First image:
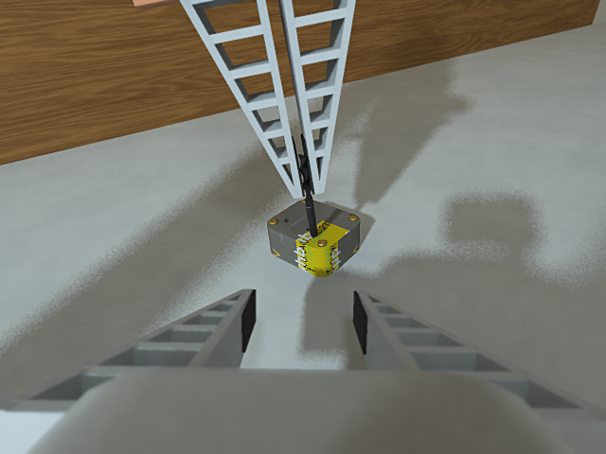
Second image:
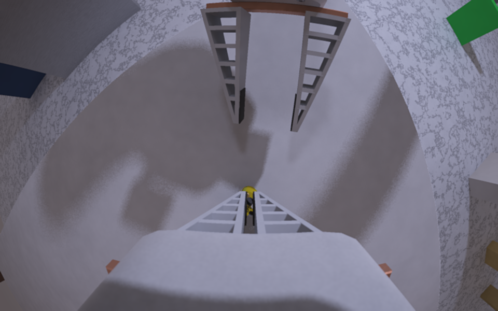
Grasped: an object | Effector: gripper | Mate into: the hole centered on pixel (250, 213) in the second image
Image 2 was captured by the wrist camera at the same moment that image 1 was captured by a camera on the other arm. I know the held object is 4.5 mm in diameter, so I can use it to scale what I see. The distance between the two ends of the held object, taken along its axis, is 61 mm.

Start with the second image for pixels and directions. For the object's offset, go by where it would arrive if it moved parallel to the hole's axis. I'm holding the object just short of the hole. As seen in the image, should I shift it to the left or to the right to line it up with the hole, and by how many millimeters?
To the right, 3.6 mm
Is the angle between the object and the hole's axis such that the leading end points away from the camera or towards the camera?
Away
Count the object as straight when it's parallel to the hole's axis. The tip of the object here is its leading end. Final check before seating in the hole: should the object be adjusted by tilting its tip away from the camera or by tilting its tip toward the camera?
It should be adjusted by tilting its tip 20° toward the camera.
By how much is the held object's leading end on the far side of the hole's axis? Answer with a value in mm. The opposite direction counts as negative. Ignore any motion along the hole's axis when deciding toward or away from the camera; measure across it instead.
-9.6
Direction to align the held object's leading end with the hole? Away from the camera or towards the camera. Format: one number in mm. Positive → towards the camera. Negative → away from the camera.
-9.6
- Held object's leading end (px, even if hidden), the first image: [314, 234]
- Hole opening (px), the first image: [310, 228]
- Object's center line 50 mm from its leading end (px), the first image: [304, 174]
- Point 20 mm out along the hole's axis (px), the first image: [308, 200]
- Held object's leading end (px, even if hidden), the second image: [249, 203]
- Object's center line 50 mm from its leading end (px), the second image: [249, 201]
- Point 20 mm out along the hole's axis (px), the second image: [248, 221]
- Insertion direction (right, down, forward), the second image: [0.11, -0.07, 0.99]
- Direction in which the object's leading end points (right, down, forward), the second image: [0.00, 0.26, 0.96]
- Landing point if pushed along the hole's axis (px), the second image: [250, 203]
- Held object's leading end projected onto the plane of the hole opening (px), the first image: [314, 237]
